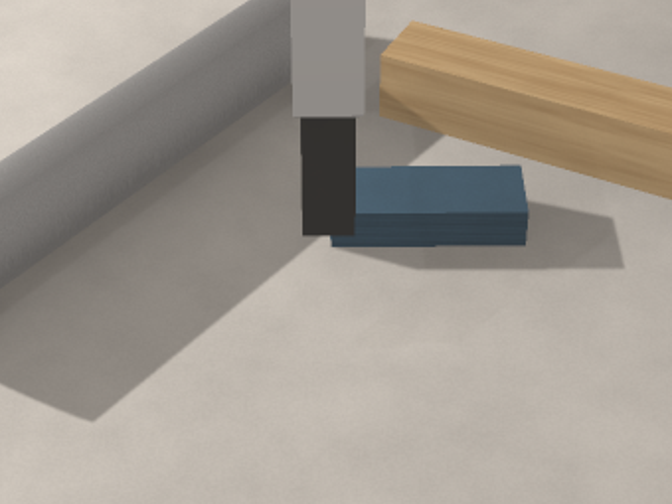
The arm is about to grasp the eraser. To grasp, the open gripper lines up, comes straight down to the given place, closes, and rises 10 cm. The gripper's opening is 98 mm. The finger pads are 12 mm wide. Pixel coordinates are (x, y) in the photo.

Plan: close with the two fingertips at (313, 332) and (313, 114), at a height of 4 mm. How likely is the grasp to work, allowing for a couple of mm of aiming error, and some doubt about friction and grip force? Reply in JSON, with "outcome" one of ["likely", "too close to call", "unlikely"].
{"outcome": "too close to call"}
